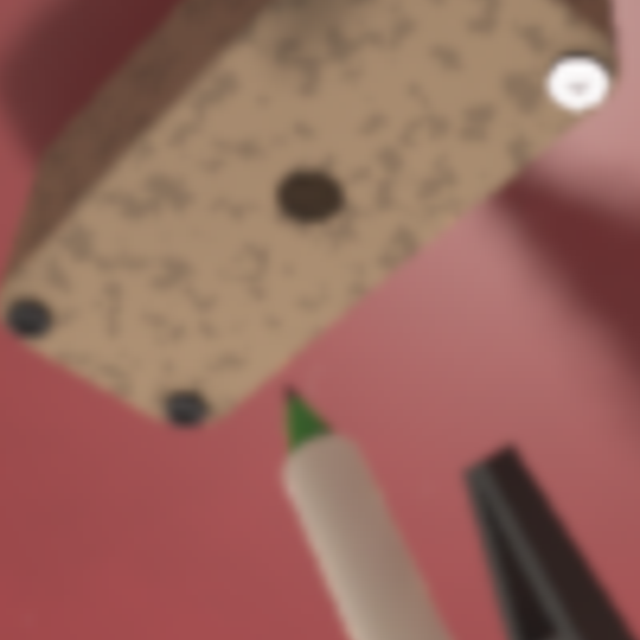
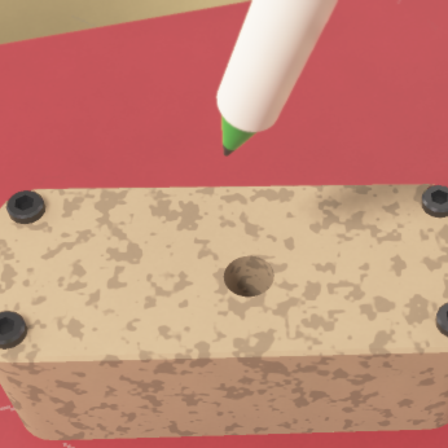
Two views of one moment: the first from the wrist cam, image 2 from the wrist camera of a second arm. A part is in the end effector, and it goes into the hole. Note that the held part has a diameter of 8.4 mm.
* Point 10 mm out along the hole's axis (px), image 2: (246,240)
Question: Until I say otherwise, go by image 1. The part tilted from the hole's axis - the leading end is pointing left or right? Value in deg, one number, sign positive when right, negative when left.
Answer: -20
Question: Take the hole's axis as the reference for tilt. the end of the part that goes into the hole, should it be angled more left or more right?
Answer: right
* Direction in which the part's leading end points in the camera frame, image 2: [-0.34, 0.30, 0.89]
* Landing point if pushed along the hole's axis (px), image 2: (239,281)
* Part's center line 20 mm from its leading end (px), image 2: (261,75)
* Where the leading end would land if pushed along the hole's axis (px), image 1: (308,209)
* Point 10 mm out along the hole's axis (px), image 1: (303,247)
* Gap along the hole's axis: 31.9 mm
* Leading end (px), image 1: (286,388)
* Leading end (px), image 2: (226,153)
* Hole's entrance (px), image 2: (248,276)
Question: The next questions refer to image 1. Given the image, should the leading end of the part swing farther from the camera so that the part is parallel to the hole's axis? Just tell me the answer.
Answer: No
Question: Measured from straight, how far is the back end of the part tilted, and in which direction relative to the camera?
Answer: 7°, toward the camera
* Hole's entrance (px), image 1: (310,196)
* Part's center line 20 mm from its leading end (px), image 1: (341,507)
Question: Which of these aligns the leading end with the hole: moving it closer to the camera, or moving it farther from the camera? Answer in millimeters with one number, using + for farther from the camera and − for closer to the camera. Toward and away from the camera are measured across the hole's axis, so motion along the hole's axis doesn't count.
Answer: -2.1
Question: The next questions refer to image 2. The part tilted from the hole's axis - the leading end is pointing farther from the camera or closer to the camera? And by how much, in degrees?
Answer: 15 deg farther
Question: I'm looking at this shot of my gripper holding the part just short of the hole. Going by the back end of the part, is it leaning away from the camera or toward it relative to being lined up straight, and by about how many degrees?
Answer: Toward the camera, 15°
